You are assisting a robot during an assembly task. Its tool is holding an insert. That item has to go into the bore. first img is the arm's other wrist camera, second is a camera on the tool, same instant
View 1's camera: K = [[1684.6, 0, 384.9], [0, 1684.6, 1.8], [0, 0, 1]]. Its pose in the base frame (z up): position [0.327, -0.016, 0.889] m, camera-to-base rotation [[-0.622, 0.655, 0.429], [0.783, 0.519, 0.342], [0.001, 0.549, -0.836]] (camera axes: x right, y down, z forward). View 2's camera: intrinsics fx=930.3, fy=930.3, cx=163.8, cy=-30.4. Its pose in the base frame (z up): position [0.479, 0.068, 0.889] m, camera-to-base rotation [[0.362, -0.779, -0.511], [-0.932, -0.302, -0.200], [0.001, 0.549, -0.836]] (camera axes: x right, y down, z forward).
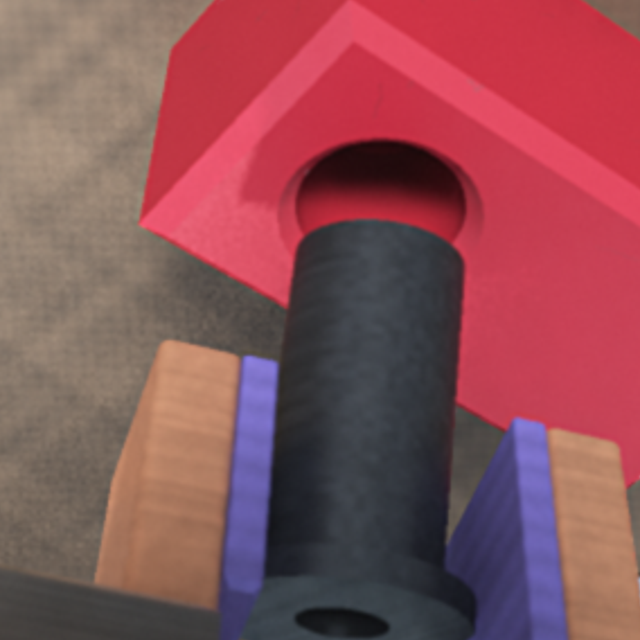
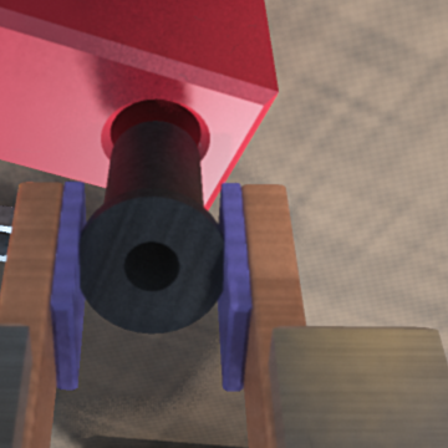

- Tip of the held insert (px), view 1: (380, 263)
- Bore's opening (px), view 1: (380, 219)
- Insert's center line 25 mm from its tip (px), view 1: (343, 609)
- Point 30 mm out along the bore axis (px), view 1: (380, 547)
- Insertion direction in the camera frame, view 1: [0.00, -0.55, 0.84]
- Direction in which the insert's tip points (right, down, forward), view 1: [0.09, -0.79, 0.61]
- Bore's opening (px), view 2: (155, 140)
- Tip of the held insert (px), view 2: (155, 163)
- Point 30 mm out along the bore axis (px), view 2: (153, 324)
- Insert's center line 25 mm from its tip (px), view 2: (151, 262)
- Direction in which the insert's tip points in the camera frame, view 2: [0.01, -0.24, 0.97]
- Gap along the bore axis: 5 mm
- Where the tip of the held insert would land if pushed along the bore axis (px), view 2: (155, 139)
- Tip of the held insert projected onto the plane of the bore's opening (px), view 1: (380, 220)
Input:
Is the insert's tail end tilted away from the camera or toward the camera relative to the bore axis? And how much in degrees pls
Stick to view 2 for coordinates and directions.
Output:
Toward, 20 deg
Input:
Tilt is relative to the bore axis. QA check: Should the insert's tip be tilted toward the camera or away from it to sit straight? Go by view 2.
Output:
The tip should be tilted 20° toward the camera.
